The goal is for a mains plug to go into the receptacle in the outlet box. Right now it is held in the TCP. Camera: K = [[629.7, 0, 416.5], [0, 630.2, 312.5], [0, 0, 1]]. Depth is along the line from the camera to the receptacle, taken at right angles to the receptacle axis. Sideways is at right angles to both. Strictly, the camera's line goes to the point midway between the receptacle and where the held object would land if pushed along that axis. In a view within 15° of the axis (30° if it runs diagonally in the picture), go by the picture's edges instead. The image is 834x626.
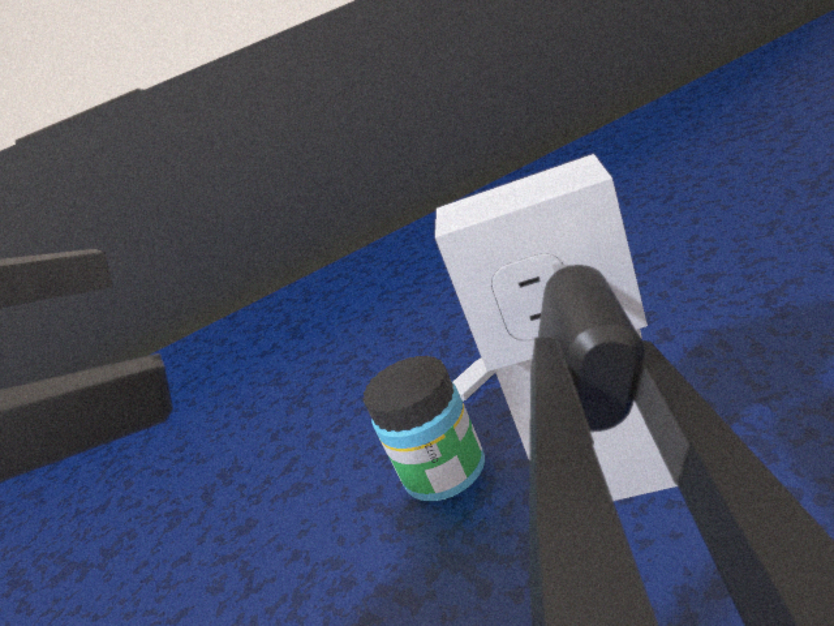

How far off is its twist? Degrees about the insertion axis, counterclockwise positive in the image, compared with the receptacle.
-22.4

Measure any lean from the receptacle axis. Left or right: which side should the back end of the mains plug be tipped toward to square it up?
Left

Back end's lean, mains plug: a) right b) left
a

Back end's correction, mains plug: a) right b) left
b

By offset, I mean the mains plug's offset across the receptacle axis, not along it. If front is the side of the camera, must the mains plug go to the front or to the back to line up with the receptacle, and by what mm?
To the back, 5.4 mm.

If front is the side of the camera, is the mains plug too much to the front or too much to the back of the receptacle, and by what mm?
Too much to the front, 5.4 mm.

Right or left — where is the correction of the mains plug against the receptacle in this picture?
Left

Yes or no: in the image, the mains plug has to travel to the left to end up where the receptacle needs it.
Yes
